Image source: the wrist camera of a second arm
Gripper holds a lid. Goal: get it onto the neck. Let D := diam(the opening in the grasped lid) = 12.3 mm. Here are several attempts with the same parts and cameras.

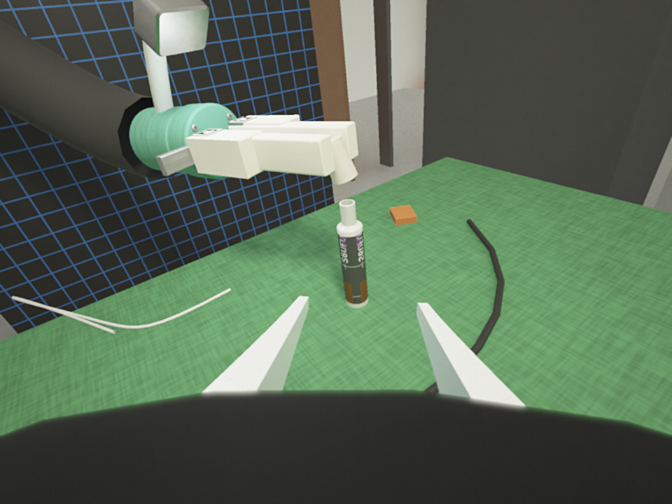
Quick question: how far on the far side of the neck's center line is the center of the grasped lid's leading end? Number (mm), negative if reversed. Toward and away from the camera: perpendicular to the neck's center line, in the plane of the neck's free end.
4.9

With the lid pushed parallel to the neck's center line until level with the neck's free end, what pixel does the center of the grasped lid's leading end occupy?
(348, 199)

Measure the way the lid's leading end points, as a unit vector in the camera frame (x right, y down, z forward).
[0.43, 0.81, 0.39]

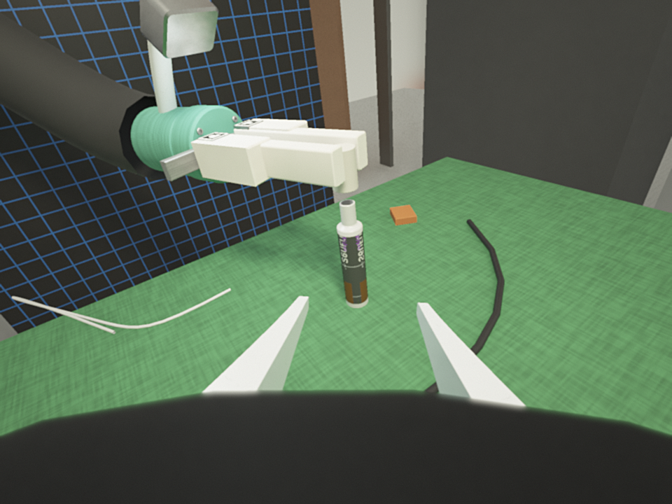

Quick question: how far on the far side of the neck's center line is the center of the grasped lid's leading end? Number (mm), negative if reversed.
0.0

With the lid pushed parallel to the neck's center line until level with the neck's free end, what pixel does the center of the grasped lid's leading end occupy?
(347, 202)

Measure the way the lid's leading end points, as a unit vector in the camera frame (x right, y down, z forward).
[0.11, 0.83, 0.55]

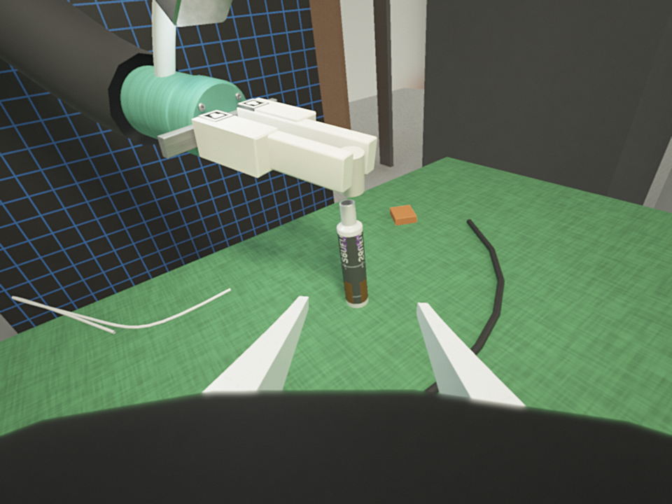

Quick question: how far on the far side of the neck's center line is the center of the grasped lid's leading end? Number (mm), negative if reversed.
-0.3

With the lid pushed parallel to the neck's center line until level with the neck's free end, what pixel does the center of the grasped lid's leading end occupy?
(352, 202)

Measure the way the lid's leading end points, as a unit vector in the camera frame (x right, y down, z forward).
[0.06, 0.73, 0.68]

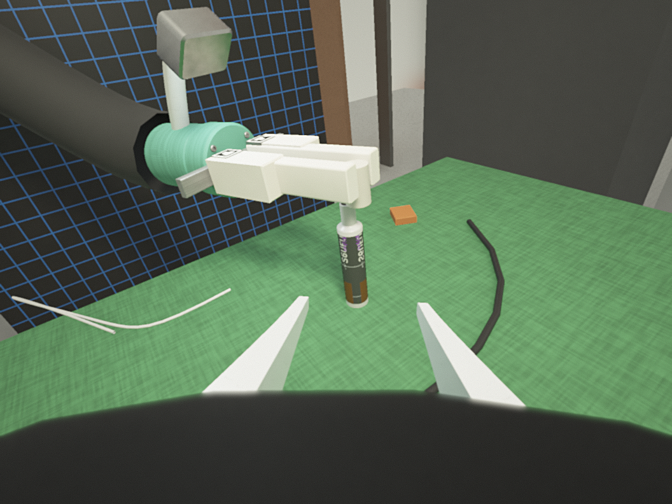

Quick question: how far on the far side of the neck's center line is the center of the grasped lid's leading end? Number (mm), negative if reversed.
-3.0

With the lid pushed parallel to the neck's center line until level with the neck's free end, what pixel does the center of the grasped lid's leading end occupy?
(358, 203)

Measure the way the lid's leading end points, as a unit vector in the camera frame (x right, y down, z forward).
[0.13, 0.83, 0.54]

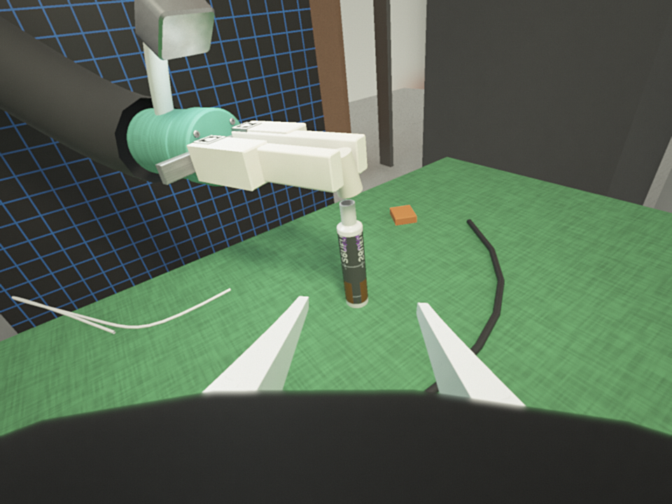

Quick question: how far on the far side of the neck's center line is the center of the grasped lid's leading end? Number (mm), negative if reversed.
-4.4

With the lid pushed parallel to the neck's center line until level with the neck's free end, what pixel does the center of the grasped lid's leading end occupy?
(351, 205)

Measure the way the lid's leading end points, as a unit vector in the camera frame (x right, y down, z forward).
[0.31, 0.76, 0.57]

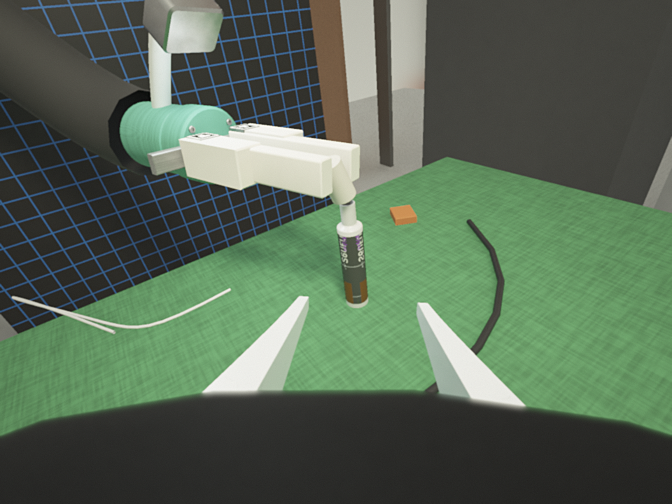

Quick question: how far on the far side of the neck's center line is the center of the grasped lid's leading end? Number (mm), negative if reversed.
-1.3

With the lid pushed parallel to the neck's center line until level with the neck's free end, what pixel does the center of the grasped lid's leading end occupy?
(345, 203)

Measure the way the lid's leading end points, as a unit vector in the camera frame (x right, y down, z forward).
[0.40, 0.66, 0.63]

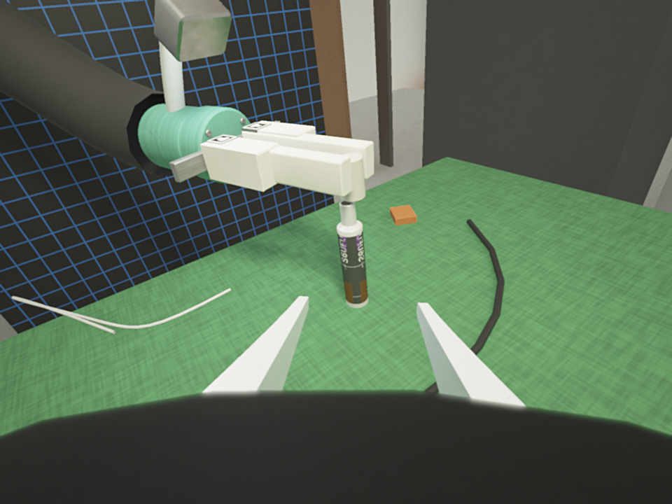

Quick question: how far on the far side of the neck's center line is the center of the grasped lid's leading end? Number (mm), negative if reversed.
1.6

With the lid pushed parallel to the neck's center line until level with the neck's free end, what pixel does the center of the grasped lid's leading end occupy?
(353, 201)

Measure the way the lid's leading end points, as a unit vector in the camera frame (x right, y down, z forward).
[0.12, 0.81, 0.57]

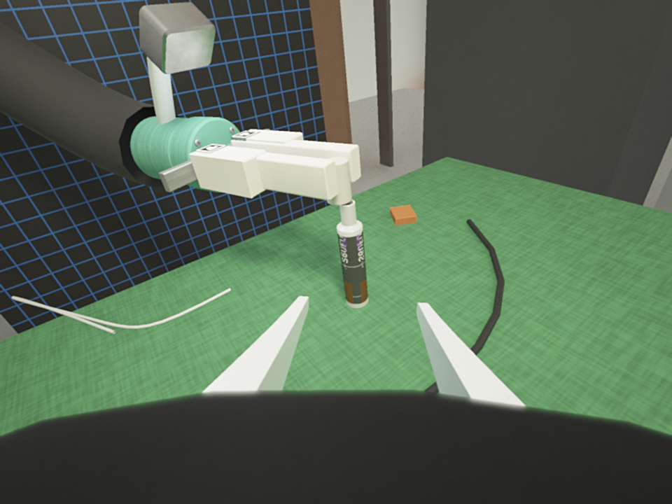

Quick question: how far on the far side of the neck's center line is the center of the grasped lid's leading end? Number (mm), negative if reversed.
1.4

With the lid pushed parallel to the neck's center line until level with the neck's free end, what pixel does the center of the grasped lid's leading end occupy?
(339, 202)

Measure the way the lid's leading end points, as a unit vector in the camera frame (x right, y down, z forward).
[0.12, 0.84, 0.52]
